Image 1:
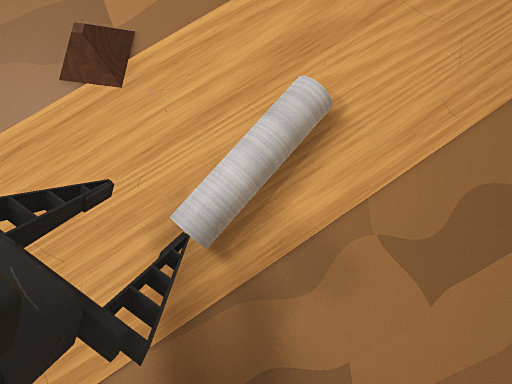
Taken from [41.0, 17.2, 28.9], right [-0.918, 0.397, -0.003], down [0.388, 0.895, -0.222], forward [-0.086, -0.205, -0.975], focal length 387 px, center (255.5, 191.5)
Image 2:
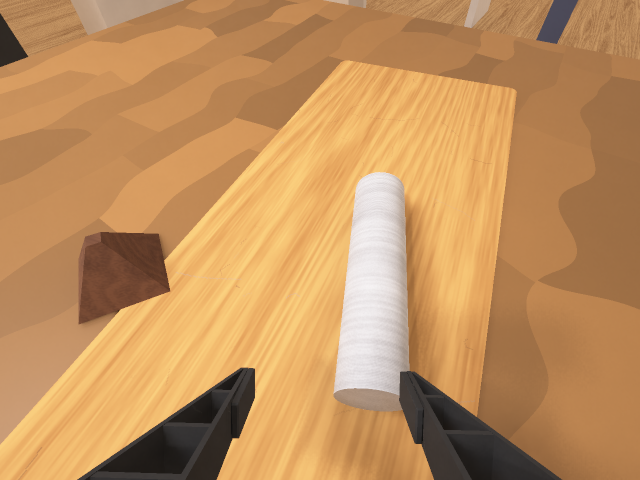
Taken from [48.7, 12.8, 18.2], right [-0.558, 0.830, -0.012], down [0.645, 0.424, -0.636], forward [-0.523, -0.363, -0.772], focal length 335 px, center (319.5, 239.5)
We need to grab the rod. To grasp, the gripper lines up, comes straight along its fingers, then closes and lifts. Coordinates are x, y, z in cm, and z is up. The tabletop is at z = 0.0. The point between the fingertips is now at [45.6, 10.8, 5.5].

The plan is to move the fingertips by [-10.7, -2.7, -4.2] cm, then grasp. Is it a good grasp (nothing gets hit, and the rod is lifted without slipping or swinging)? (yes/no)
yes
